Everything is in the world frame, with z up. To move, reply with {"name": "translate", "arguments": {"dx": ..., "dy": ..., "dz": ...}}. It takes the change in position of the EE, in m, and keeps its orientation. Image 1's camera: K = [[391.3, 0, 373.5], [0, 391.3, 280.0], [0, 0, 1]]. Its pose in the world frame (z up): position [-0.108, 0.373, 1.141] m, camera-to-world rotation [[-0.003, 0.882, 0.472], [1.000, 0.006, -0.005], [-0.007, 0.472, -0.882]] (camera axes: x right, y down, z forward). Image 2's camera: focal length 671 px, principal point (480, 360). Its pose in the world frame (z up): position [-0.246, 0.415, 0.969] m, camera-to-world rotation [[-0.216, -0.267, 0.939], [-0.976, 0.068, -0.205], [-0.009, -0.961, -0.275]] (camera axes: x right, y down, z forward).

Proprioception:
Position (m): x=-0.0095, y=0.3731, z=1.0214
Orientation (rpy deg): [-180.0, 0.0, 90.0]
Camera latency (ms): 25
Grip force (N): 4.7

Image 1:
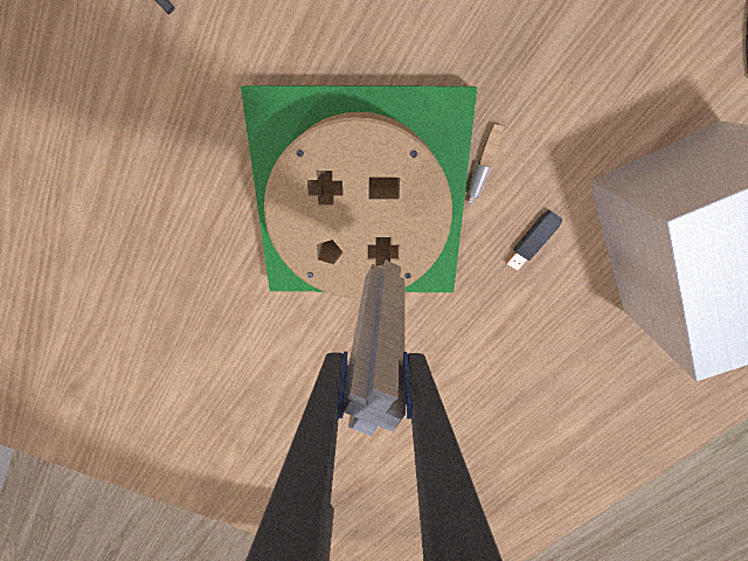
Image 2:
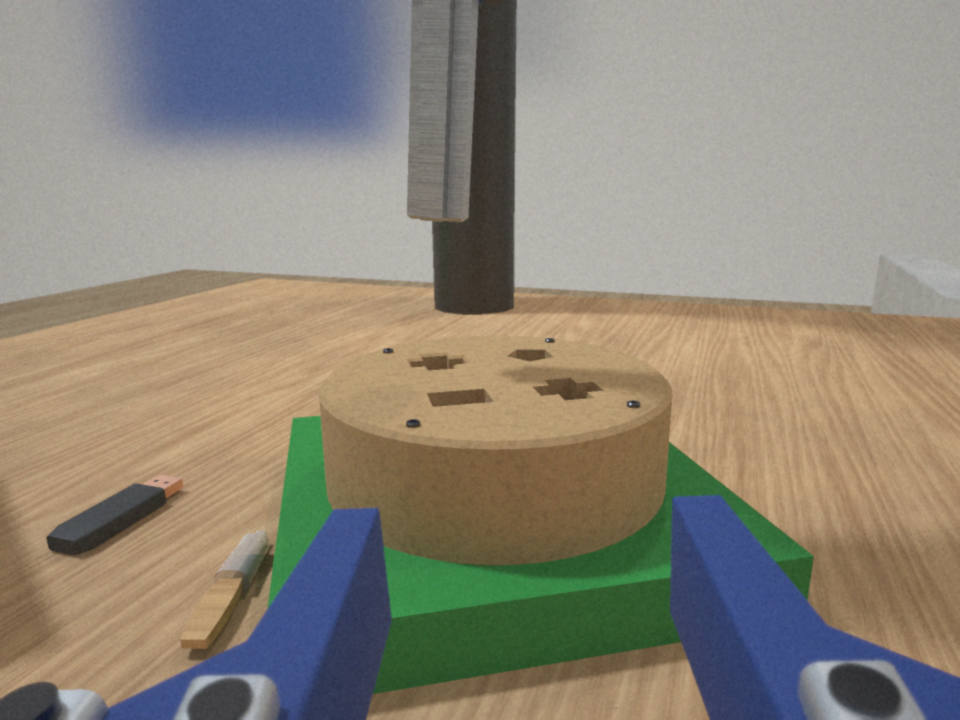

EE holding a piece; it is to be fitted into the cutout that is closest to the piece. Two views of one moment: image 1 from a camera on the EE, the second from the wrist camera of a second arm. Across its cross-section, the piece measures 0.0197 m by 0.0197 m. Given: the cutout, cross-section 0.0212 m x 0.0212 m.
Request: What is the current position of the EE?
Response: x=-0.0095, y=0.3731, z=1.0214
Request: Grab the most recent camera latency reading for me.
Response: 25 ms
